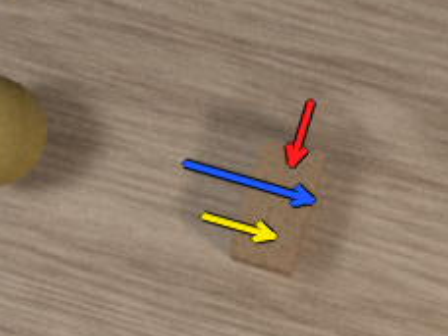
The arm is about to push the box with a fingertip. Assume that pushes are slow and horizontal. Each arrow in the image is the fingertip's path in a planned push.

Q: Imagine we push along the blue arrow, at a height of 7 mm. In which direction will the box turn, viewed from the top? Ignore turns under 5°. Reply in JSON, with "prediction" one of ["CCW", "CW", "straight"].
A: {"prediction": "CW"}
